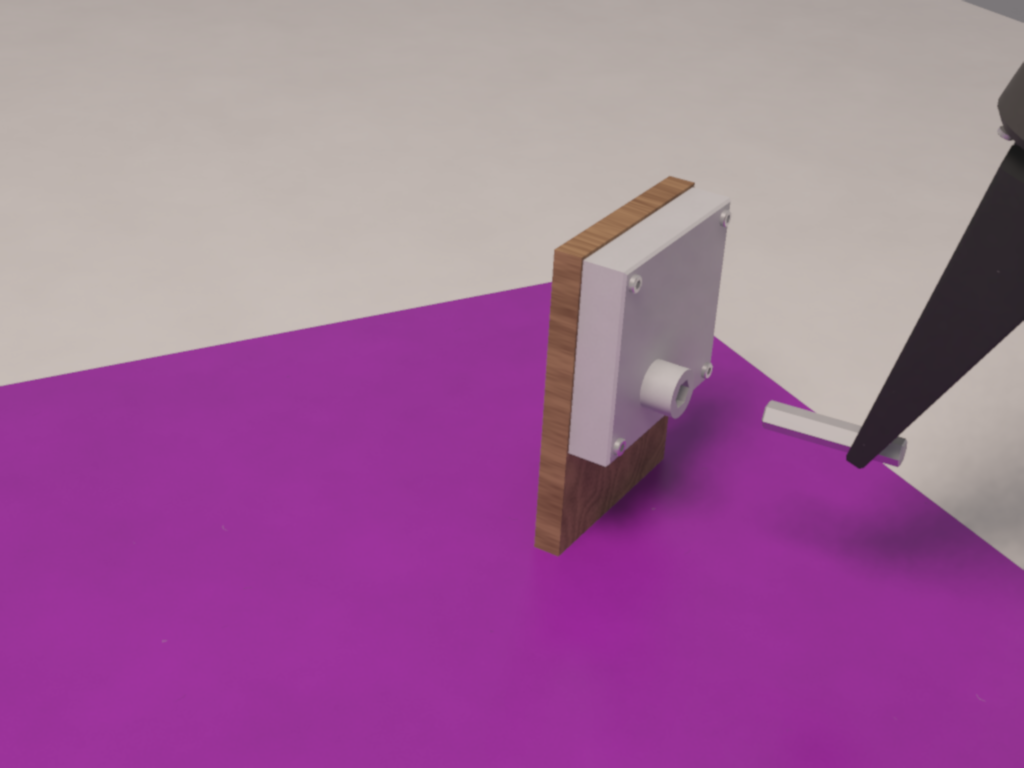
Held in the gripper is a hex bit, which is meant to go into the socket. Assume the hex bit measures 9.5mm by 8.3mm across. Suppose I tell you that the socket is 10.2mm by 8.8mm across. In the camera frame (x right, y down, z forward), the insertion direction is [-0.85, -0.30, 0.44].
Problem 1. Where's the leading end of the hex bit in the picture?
(766, 414)
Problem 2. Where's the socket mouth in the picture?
(682, 393)
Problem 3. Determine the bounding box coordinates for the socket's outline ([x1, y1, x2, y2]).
[675, 380, 689, 407]
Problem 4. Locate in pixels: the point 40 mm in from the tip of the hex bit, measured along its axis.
(885, 448)
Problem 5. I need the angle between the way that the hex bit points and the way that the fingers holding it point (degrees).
68°
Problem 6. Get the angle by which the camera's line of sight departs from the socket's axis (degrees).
70°
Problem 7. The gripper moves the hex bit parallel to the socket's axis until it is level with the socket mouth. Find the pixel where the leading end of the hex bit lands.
(686, 387)
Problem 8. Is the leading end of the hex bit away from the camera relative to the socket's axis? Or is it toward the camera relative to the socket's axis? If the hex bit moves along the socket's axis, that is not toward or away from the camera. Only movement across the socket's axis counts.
away
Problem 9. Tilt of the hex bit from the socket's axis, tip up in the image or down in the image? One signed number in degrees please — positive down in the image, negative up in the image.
2
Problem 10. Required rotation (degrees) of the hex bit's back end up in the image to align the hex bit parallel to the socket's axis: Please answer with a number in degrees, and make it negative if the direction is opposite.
-2
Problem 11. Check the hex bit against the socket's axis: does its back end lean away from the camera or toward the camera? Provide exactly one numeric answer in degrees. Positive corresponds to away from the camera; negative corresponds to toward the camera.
4
